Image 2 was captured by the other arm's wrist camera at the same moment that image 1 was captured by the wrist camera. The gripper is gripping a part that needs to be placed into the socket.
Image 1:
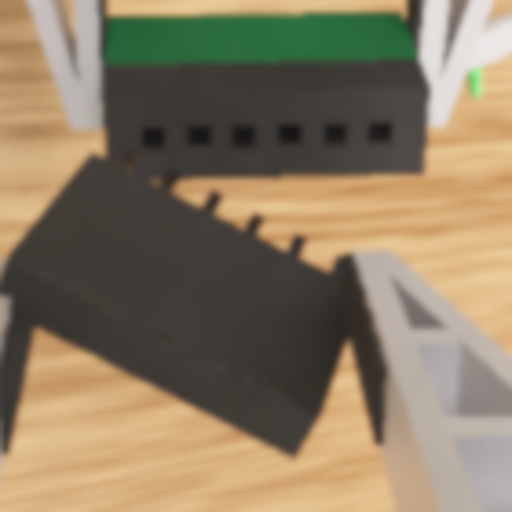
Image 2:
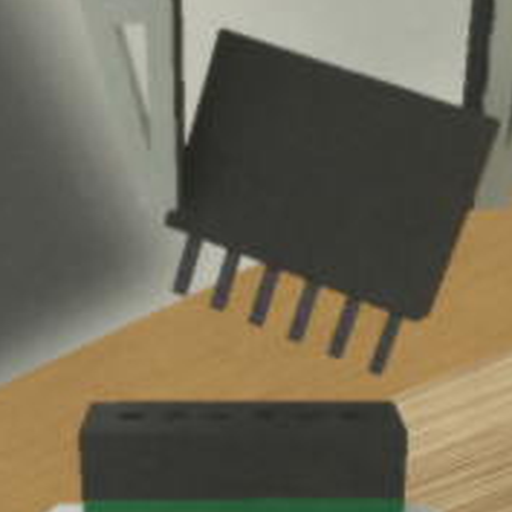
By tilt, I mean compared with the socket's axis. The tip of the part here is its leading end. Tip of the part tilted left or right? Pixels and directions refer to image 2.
Left
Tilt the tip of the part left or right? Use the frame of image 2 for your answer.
Right
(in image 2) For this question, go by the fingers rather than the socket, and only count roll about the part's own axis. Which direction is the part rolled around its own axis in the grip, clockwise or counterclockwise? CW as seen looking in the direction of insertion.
clockwise
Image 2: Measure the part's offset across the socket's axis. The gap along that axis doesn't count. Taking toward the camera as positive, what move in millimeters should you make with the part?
5 mm
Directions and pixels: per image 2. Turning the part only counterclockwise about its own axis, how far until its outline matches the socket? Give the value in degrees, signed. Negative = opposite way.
23
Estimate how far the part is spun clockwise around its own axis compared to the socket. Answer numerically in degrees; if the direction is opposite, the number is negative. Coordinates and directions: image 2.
23
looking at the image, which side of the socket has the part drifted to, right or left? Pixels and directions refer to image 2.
right
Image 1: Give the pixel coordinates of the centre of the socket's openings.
[266, 136]
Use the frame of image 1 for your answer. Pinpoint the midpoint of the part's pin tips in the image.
[236, 208]
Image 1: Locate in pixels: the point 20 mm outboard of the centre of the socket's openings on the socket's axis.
[278, 224]
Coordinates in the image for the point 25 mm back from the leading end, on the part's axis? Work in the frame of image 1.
[166, 333]
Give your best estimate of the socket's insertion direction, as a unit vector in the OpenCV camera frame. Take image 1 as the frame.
[-0.03, -0.49, 0.87]
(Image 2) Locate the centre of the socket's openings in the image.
[242, 414]
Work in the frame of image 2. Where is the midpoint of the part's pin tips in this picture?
[274, 332]
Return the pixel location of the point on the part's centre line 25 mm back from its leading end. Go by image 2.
[346, 115]
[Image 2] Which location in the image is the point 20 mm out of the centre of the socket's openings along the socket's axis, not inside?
[242, 237]
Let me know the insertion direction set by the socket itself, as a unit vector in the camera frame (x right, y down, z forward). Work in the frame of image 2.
[0.00, 0.93, 0.36]
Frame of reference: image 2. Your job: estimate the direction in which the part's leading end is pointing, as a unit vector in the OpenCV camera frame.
[-0.30, 0.89, 0.34]
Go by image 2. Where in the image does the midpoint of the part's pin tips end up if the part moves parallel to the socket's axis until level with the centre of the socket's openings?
[273, 402]
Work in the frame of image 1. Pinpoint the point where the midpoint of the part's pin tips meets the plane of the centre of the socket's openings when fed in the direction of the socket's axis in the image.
[233, 172]
